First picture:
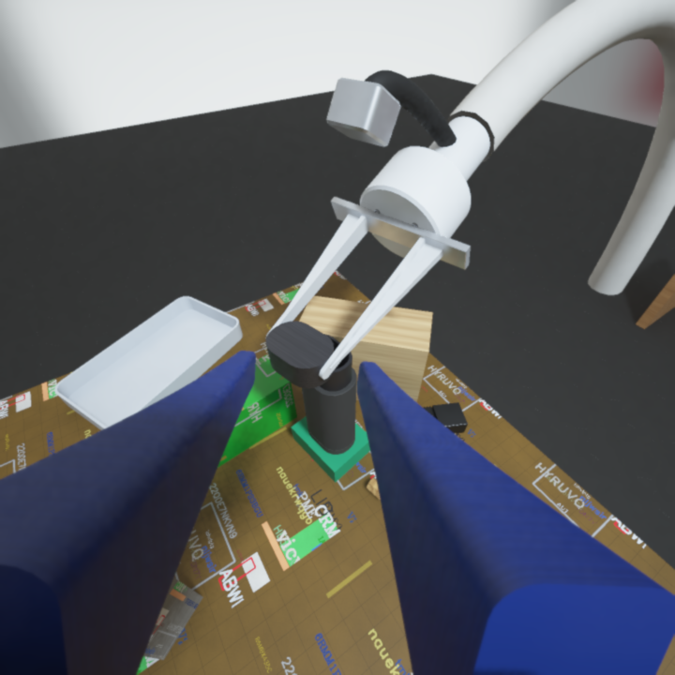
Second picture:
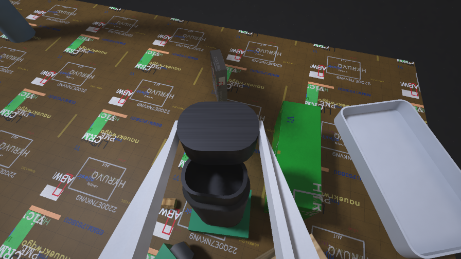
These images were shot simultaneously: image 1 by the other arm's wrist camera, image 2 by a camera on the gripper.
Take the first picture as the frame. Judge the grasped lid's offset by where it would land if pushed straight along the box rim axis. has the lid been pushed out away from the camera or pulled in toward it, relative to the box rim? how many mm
pulled in toward the camera, 13 mm
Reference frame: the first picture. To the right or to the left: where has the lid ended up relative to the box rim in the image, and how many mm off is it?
To the left, 19 mm
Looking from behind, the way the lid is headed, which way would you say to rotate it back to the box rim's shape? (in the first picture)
Clockwise.
